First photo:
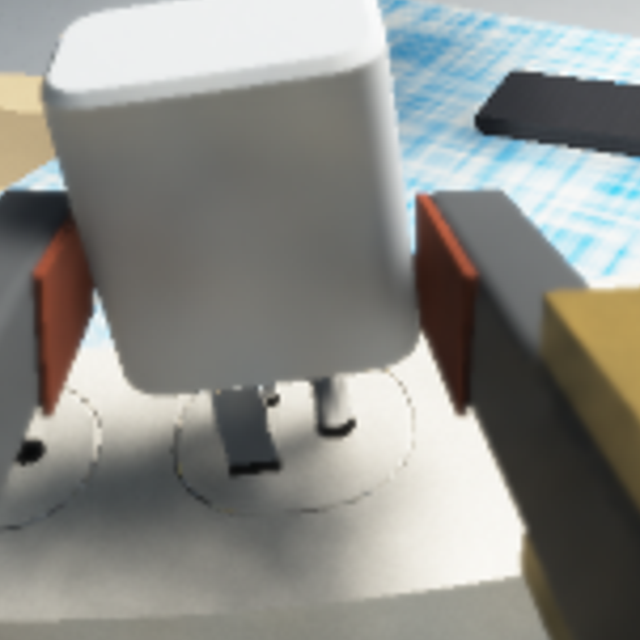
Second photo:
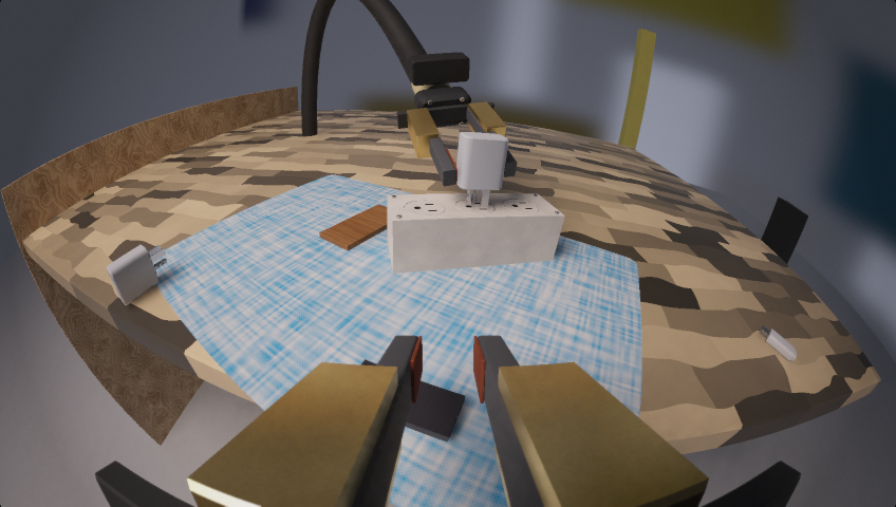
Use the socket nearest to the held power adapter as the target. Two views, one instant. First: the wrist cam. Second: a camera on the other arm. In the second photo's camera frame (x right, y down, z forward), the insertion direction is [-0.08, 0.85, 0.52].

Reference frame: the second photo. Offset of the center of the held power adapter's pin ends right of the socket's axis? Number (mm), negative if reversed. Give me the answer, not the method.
0.0
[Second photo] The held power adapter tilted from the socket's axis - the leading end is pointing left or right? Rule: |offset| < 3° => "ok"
ok
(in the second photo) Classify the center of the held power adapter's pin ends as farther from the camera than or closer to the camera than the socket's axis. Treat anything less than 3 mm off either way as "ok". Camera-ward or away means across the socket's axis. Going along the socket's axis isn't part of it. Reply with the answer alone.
ok
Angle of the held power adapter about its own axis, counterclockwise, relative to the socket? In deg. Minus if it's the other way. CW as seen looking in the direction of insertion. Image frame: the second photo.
0.0
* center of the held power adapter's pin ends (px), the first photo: (290, 422)
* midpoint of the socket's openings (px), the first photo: (292, 430)
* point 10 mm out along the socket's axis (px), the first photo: (281, 379)
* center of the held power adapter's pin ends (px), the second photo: (475, 204)
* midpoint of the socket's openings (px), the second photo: (475, 206)
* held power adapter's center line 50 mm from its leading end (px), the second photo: (483, 146)
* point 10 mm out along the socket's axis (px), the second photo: (476, 195)
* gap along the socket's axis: 1.6 mm
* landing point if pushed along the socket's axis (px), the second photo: (475, 206)
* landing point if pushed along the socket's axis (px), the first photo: (292, 430)
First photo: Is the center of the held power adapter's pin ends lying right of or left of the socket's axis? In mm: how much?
0.0 mm
